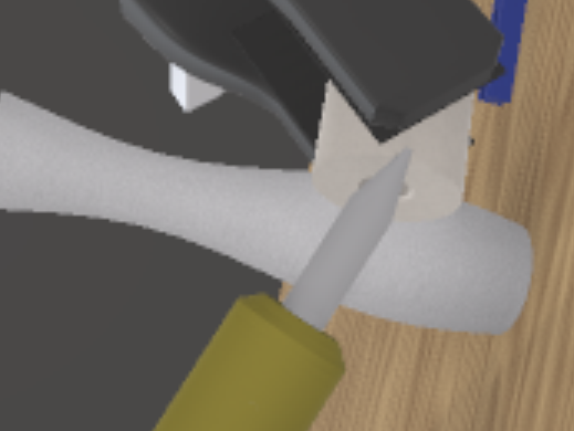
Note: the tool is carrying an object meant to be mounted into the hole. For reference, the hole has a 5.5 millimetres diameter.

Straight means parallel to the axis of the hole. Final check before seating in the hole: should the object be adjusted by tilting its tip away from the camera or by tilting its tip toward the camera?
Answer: It should be adjusted by tilting its tip 20° away from the camera.
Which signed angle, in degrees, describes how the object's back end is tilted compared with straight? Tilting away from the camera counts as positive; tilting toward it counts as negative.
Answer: +20°
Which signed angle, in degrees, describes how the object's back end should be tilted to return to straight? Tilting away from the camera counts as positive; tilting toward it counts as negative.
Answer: -20°
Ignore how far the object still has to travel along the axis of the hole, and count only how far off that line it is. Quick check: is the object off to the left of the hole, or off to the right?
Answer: It's off to the right.
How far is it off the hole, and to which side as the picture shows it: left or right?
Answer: 1.9 mm to the right
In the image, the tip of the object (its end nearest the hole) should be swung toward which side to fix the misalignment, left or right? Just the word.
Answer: left
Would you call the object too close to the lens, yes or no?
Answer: Yes
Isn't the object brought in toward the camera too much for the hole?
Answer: Yes
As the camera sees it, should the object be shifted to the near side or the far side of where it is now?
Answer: the far side
